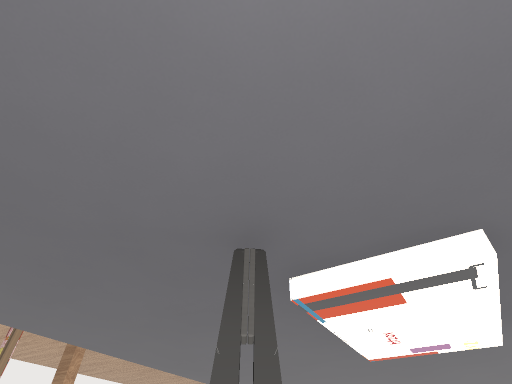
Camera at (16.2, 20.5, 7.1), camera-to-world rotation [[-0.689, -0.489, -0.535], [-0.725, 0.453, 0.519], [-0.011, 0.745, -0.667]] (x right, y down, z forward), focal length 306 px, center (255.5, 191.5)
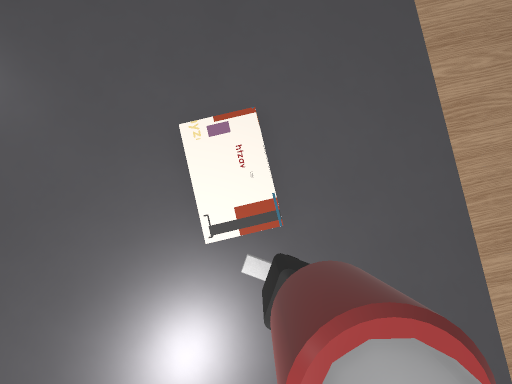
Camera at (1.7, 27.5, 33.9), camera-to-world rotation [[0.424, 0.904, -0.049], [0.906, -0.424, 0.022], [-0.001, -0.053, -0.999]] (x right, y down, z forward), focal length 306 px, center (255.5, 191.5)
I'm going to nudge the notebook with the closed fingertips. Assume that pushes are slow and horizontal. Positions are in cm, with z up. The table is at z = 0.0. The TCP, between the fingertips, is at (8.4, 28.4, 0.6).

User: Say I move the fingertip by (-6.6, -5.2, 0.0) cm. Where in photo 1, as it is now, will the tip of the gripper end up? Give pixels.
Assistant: (439, 269)

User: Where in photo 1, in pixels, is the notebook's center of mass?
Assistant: (408, 316)

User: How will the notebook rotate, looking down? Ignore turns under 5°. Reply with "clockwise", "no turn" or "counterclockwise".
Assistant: clockwise

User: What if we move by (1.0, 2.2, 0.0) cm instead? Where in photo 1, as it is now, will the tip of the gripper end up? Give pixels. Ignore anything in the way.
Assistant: (197, 262)

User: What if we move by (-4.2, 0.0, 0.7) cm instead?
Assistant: (311, 300)

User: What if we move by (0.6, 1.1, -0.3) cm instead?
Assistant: (221, 251)

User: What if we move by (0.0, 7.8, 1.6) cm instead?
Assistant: (140, 334)

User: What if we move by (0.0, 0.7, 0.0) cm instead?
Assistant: (238, 259)
